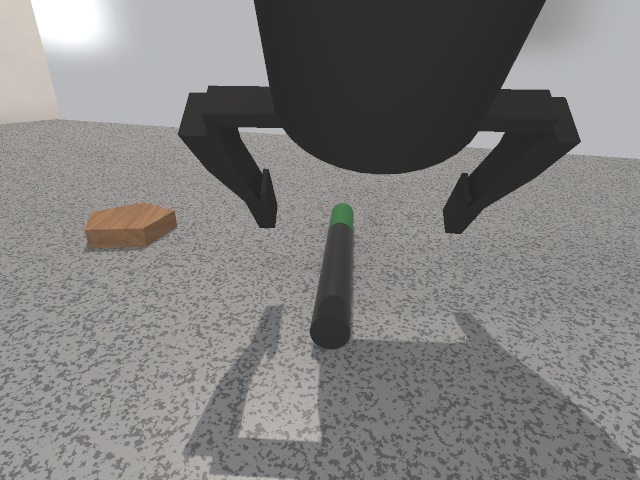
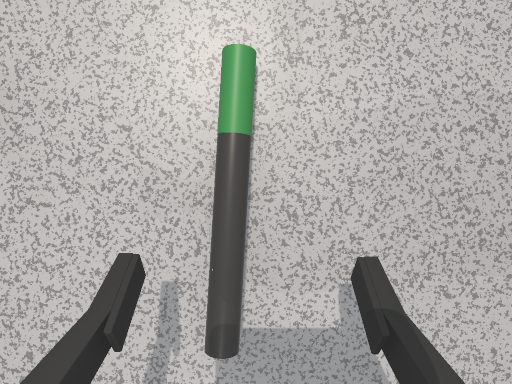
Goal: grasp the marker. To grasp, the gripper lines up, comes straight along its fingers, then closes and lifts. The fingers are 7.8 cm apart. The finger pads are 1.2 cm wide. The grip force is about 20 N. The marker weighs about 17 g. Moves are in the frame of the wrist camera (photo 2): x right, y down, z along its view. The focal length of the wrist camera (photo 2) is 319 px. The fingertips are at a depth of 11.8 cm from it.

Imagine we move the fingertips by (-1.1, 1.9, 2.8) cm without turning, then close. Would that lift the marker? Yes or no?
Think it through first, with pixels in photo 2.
Open fingertips: (140, 291) and (311, 293)
Their height above the table: 1.0 cm
Way in: clear.
The fingers overlap it by 1.3 cm from their tips.
Width at the pads: 1.5 cm
Once gripped, the pads press on it head-on.
Weight: about 17 g
Center of mass: (230, 198)
The pads can hold that.
Answer: Yes

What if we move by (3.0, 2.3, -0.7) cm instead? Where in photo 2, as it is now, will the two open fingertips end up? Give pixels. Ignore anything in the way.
(222, 334) and (444, 336)

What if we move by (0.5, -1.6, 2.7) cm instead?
(175, 214) and (345, 217)

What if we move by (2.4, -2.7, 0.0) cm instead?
(207, 190) and (416, 193)
